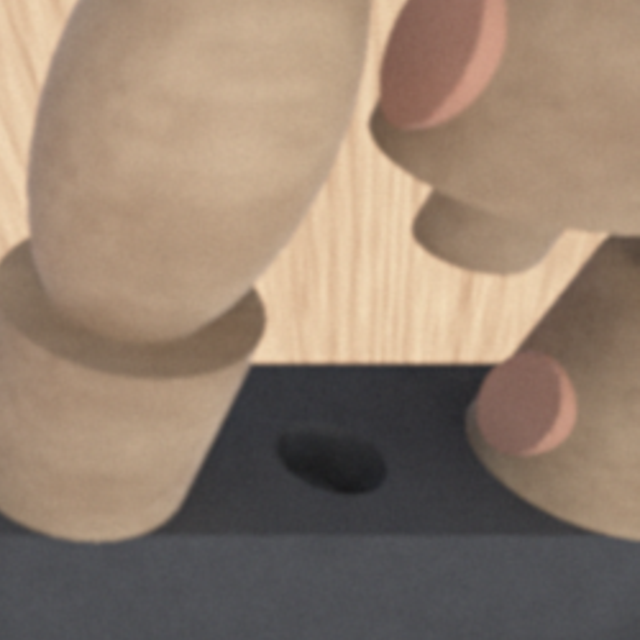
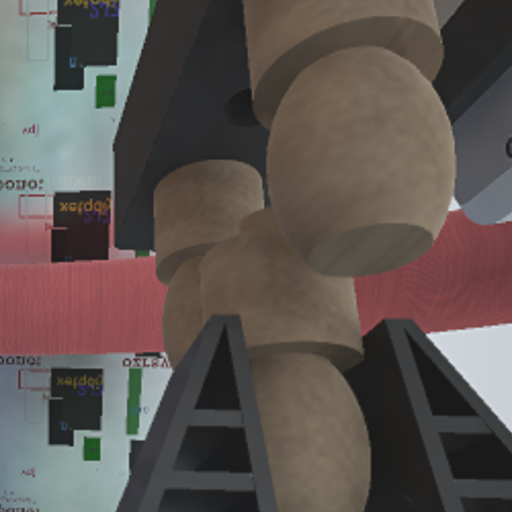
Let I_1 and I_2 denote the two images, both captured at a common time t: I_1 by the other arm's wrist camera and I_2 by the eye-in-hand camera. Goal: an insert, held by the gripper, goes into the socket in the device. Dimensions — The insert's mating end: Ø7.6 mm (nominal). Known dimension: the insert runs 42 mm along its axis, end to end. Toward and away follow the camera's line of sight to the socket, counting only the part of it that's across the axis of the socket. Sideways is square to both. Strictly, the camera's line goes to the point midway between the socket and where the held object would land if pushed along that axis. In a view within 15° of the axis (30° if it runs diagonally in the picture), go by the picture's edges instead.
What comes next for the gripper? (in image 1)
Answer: It's lined up and straight, so guide it straight in.
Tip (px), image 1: (473, 243)
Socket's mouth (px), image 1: (330, 456)
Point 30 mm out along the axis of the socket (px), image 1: (593, 60)
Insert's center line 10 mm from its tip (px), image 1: (585, 76)
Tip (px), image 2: (267, 222)
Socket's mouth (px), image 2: (254, 107)
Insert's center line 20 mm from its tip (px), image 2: (280, 358)
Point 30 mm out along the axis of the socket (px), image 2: (271, 291)
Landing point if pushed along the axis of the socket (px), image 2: (255, 108)
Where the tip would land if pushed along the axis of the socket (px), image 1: (329, 459)
